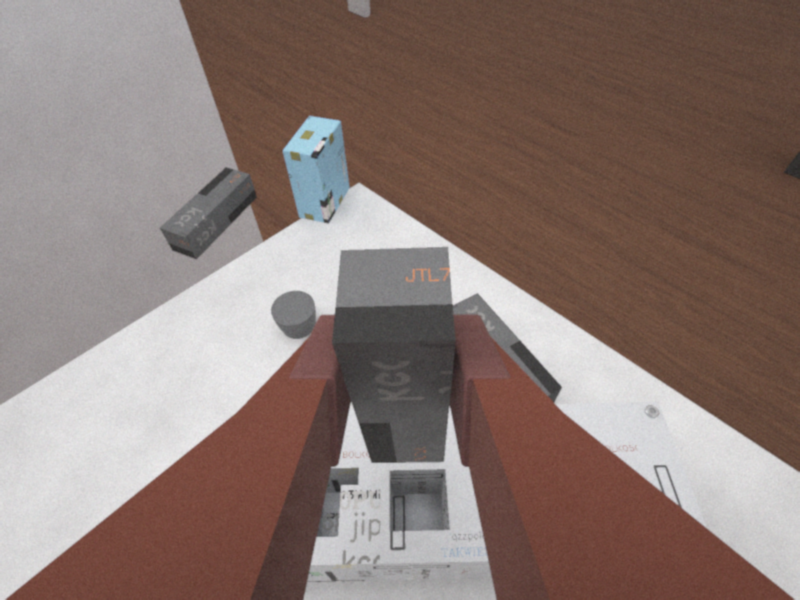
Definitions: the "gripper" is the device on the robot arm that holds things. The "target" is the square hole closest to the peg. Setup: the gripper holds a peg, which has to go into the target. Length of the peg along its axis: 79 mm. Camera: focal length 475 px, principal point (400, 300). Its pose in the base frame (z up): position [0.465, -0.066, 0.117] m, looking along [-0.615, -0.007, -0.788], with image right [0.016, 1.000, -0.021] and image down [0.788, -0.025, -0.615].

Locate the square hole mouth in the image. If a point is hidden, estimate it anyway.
(418, 499)
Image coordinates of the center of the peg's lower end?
(407, 427)
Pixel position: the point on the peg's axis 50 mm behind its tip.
(400, 358)
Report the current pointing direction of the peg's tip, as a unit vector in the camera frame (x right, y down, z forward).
[0.05, 0.57, 0.82]
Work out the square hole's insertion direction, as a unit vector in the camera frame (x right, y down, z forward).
[0.02, 0.61, 0.79]
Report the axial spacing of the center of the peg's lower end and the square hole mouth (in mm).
62.6 mm
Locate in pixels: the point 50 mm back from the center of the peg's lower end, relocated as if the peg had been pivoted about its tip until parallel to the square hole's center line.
(405, 350)
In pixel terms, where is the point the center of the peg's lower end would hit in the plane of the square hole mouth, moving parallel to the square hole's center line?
(408, 483)
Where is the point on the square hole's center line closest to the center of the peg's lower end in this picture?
(420, 446)
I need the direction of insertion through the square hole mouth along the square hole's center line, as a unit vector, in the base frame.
[0.00, 0.00, -1.00]
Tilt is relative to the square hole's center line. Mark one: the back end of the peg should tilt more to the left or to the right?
right
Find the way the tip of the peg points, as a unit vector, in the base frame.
[-0.05, 0.03, -1.00]
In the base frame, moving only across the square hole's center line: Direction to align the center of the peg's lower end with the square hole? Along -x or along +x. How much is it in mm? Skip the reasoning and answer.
+x, 6.7 mm
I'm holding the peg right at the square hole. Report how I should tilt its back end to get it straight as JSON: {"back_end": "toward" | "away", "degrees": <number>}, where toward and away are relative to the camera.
{"back_end": "away", "degrees": 2.8}
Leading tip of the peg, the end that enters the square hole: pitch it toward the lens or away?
Toward the lens
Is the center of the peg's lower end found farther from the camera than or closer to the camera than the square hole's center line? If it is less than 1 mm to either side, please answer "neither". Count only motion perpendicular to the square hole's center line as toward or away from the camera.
farther
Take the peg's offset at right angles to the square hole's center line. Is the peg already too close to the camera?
No
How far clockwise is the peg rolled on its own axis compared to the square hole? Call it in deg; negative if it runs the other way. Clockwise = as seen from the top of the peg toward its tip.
1.0
